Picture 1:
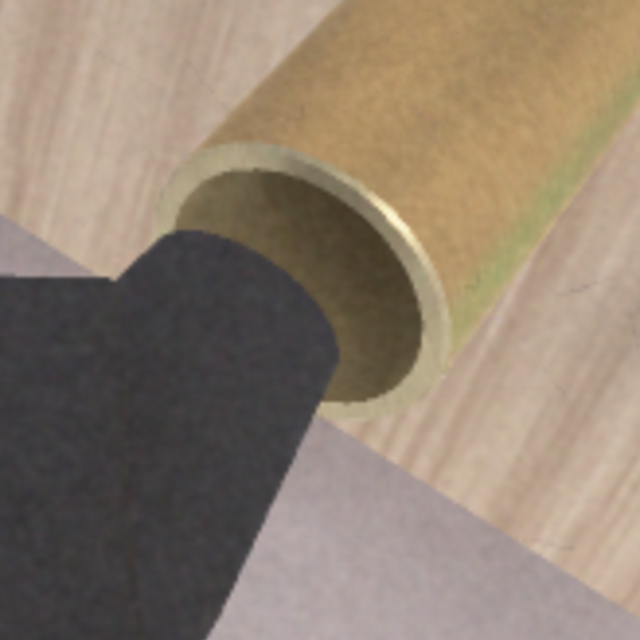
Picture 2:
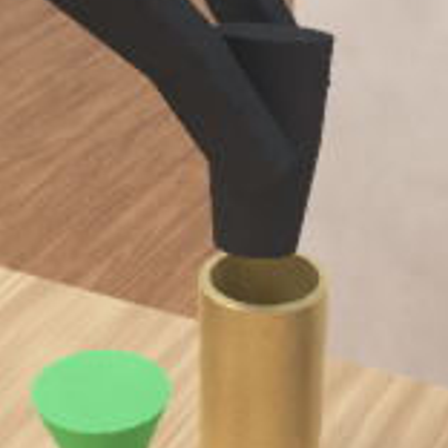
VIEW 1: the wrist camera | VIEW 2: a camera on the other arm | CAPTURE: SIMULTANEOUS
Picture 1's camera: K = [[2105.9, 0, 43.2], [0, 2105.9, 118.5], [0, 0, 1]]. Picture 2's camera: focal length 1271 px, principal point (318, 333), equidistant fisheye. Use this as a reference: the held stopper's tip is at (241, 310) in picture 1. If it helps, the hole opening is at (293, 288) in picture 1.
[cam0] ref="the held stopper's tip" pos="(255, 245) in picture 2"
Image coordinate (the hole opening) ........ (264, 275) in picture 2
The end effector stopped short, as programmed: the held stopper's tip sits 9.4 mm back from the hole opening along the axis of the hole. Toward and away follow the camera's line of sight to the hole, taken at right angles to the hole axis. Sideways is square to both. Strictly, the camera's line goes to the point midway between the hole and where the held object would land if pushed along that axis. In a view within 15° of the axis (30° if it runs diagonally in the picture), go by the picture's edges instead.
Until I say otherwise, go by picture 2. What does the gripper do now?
Swing the held stopper's back end 2.8° to the left and 11.8° toward the viewer, pivoting on its tip. Shift the held stopper 1.8 mm to the right and 5.3 mm away from the viewer. Then push it straight in.
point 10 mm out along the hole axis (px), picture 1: (223, 371)
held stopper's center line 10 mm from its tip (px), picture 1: (163, 420)
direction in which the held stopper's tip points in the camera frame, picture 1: [0.55, -0.66, 0.51]
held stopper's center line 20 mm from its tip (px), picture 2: (264, 133)
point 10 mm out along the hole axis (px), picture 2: (266, 227)
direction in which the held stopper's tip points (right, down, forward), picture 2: [-0.09, 0.93, 0.37]
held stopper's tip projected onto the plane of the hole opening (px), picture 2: (254, 290)
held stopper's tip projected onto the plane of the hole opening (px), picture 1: (308, 233)

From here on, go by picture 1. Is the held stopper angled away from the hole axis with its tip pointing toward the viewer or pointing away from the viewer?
toward

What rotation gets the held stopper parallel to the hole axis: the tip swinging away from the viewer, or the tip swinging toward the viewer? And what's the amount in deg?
away, 11.1°
